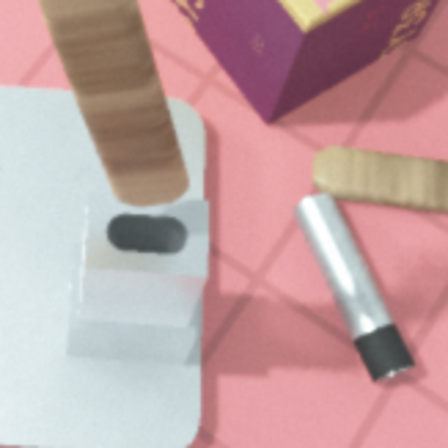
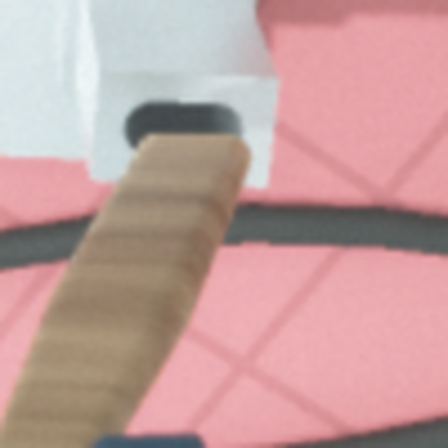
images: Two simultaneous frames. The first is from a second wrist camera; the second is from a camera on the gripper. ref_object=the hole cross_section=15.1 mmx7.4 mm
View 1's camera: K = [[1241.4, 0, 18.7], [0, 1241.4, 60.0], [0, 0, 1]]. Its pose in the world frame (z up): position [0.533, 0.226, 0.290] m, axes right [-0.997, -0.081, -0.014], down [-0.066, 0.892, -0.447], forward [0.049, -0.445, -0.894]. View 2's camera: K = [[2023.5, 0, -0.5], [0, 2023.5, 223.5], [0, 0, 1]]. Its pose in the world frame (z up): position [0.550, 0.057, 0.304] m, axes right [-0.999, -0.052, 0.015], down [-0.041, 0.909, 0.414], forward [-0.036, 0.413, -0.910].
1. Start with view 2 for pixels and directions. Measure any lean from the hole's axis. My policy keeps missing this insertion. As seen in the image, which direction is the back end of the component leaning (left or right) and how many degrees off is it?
Left, 11 degrees

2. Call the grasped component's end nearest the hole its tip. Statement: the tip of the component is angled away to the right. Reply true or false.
true

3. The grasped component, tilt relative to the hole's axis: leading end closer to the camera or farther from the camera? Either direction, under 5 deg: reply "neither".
farther

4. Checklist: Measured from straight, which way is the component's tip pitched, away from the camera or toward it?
The tip is pitched 11° away from the camera.

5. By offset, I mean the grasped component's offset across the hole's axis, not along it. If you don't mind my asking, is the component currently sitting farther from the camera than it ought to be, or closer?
closer

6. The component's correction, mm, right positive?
-1.1 mm

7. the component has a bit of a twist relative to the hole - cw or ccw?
ccw
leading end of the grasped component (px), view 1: [154, 196]
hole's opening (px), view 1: [147, 233]
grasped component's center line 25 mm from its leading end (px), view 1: [130, 126]
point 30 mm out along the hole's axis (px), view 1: [161, 174]
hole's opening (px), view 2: [183, 129]
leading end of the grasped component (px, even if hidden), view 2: [198, 148]
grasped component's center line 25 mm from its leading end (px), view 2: [168, 209]
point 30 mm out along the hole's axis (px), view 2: [210, 229]
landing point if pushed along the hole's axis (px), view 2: [188, 110]
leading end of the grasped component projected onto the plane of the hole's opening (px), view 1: [149, 220]
